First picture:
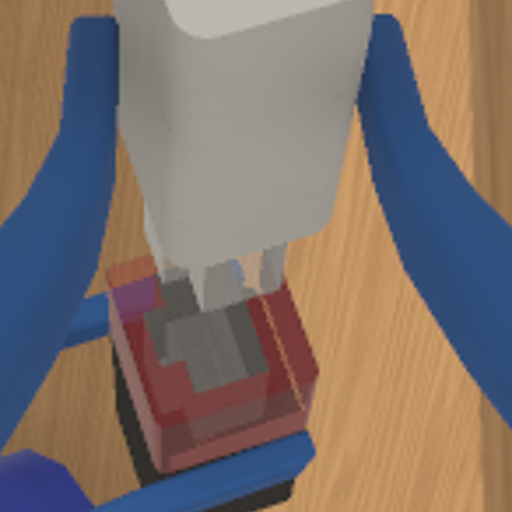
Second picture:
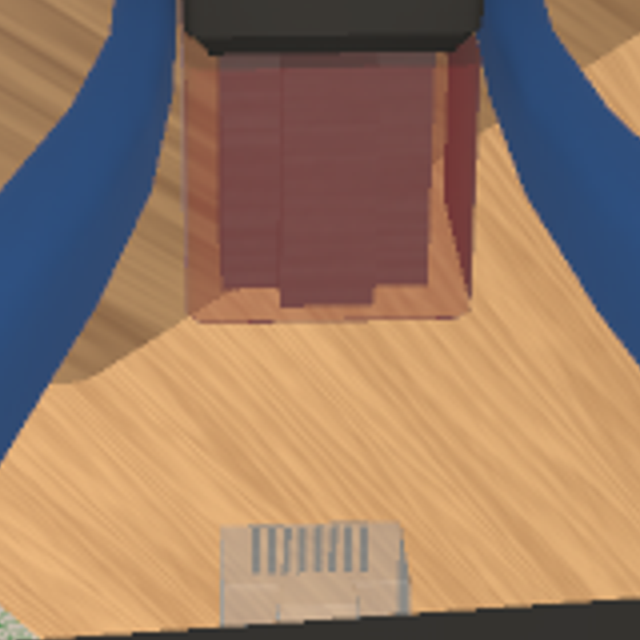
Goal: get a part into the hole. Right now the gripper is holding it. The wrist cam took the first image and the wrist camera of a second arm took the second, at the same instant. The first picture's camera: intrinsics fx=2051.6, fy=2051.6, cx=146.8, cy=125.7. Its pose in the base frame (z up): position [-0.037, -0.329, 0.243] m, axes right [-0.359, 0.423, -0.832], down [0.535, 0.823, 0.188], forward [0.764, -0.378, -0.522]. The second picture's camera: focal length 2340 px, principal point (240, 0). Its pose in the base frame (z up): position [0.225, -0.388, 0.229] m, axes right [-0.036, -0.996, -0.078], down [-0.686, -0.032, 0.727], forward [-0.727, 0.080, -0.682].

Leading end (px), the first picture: (217, 238)
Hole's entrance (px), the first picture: (211, 321)
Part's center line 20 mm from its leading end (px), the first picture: (226, 137)
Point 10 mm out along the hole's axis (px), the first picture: (214, 283)
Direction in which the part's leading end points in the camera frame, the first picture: [0.00, 0.42, 0.91]
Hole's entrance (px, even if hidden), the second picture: (320, 257)
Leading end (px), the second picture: (313, 552)
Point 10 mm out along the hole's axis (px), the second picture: (318, 401)
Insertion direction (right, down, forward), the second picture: [0.00, -0.92, -0.39]
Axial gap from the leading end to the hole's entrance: 21.2 mm
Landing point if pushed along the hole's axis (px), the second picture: (317, 257)
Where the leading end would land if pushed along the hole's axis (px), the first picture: (212, 323)

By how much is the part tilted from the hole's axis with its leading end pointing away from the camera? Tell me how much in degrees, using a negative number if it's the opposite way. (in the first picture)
0

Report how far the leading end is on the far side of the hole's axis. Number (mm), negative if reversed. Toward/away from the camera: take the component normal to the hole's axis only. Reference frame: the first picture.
-0.1

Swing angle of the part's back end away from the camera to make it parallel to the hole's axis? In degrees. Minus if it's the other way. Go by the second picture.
0
